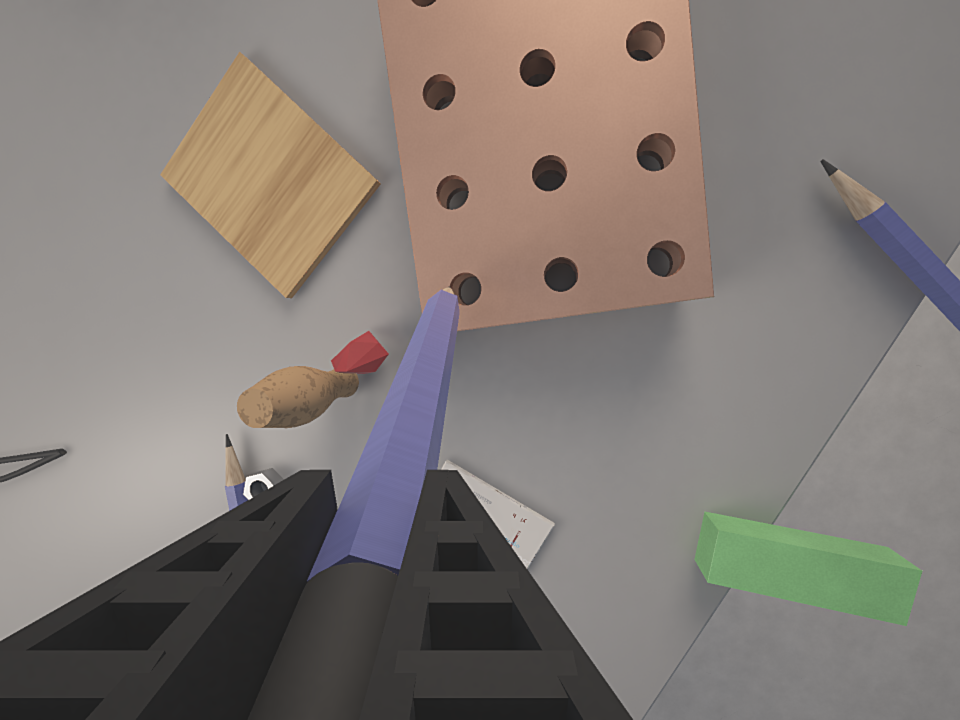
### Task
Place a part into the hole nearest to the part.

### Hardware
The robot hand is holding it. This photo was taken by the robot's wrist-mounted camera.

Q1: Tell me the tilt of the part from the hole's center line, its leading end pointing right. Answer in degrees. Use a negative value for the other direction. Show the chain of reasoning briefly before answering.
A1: Leading end at (449, 287)
50 mm back along its center line: (437, 330)
If it were straight, that would be at (401, 274)
The difference has a component of 31.4 px right
At about 3.66 px/mm, that's 31.4 / 3.66 = 8.6 mm
Its rear end leans asin(8.6 / 50) = 10° that way, so its leading end points left
=> -10

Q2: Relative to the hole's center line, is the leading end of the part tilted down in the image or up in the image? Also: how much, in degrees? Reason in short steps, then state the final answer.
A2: Leading end at (449, 287)
50 mm back along its center line: (437, 330)
If it were straight, that would be at (401, 274)
The difference has a component of 55.6 px down in the image
At about 3.85 px/mm, that's 55.6 / 3.85 = 14.4 mm
Its rear end leans asin(14.4 / 50) = 17° that way, so its leading end points up in the image
=> up, 17°

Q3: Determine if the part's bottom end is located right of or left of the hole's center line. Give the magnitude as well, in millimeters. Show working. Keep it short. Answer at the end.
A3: Leading end at (449, 287), hole at (465, 289)
Gap along the axis ≈ 5.0 mm
Pushed straight in, it lands at (452, 288)
Its miss has a component of 13.0 px left
Scale that way ≈ 2.54 px/mm
Offset = 13.0 / 2.54 = 5.1 mm
=> left, 5.1 mm

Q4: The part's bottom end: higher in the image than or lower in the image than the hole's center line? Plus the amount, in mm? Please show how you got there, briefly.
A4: Leading end at (449, 287), hole at (465, 289)
Gap along the axis ≈ 5.0 mm
Pushed straight in, it lands at (452, 288)
Its miss has a component of 0.5 px up in the image
Scale that way ≈ 2.63 px/mm
Offset = 0.5 / 2.63 = 0.2 mm
=> higher, 0.2 mm
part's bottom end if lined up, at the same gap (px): (462, 288)
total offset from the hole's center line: 5.1 mm
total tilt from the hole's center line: 20°
